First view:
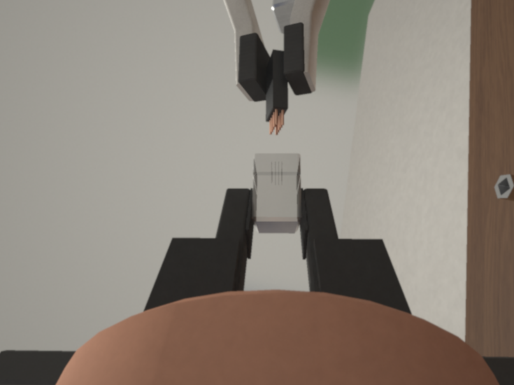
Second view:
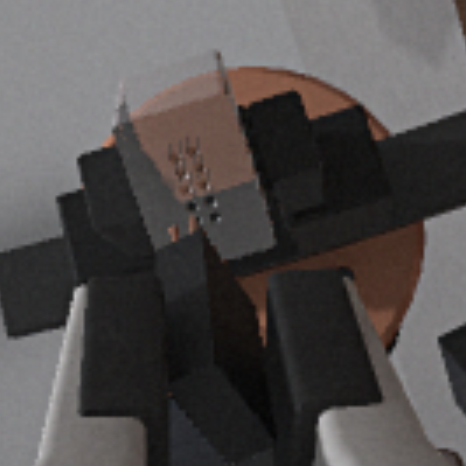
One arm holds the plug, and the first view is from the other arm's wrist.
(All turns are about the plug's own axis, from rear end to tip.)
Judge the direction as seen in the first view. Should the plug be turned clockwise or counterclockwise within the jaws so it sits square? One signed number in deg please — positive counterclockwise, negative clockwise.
31
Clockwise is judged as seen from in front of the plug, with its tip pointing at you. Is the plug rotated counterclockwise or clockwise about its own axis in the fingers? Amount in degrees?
Clockwise, 31 degrees
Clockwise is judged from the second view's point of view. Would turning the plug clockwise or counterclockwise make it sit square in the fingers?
Clockwise
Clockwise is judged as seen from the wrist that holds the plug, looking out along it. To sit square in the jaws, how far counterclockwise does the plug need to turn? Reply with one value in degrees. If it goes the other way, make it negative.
-31
